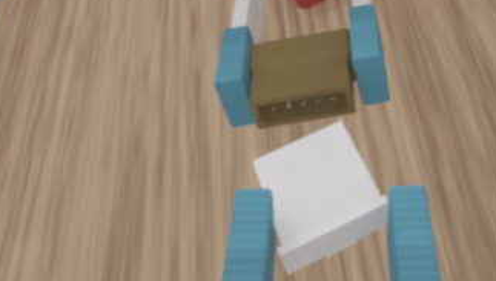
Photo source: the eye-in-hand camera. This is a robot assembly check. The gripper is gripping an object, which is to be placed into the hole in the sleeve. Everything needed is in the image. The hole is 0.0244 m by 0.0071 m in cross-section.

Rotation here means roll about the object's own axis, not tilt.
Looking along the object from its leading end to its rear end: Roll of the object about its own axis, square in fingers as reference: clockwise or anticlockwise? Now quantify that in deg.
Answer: clockwise, 13°
